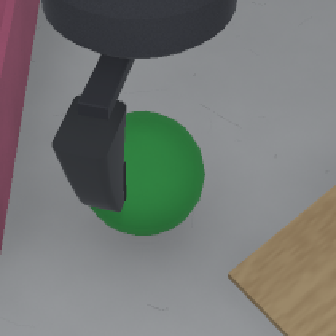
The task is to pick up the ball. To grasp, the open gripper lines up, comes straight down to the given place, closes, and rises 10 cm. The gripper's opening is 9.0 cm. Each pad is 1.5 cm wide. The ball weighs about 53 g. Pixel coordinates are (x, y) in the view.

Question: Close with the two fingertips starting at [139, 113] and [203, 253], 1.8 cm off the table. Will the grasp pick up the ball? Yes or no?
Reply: Yes
